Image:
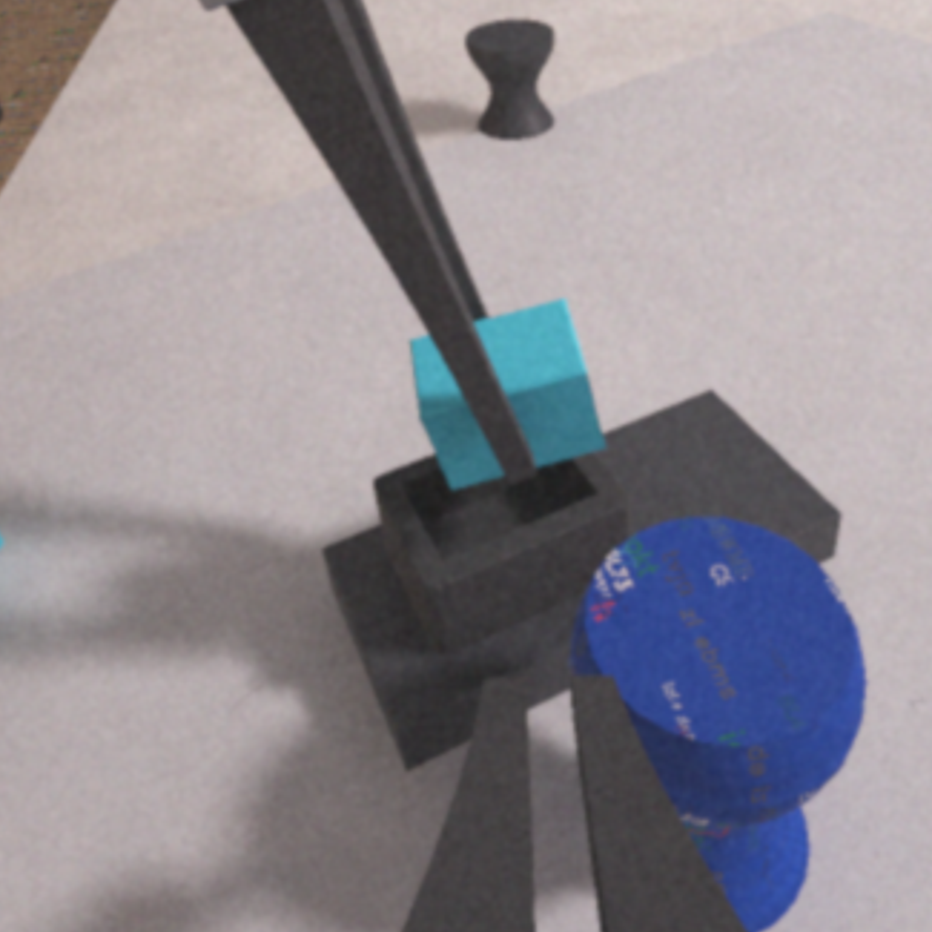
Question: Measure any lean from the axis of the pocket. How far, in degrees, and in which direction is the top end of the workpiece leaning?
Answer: 9° to the left
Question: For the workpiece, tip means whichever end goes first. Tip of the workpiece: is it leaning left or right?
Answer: Right.
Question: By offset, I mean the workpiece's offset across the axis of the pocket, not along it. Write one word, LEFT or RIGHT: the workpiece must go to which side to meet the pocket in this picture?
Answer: LEFT
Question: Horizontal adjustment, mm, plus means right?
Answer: -6.3 mm
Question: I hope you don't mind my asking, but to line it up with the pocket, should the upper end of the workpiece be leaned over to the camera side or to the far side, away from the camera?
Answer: Far side
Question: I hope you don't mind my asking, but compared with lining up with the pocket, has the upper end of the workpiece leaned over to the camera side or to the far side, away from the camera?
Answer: Camera side
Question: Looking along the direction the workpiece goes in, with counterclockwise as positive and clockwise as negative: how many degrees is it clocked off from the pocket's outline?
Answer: -18°
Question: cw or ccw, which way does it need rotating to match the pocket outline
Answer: ccw
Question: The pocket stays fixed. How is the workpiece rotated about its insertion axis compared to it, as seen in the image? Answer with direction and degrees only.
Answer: clockwise 18 degrees
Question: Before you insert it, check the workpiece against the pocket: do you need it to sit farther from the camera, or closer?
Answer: Closer
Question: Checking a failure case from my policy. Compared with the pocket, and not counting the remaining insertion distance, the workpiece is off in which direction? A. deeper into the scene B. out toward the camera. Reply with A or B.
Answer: A
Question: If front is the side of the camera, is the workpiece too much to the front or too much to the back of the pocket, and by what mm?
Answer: Too much to the back, 2.2 mm.
